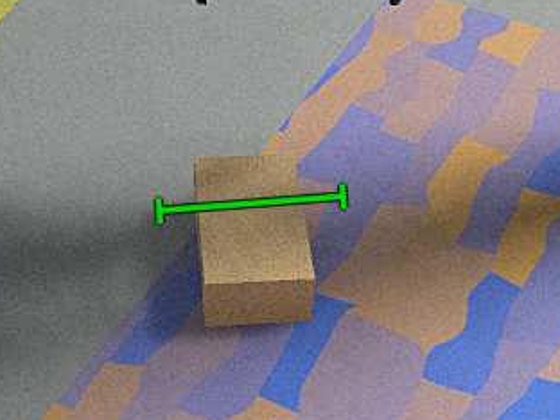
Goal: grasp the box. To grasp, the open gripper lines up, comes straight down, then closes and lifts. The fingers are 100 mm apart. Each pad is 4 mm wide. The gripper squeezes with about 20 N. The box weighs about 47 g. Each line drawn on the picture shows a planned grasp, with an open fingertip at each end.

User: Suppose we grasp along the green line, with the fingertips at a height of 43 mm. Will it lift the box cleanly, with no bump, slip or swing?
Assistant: No.
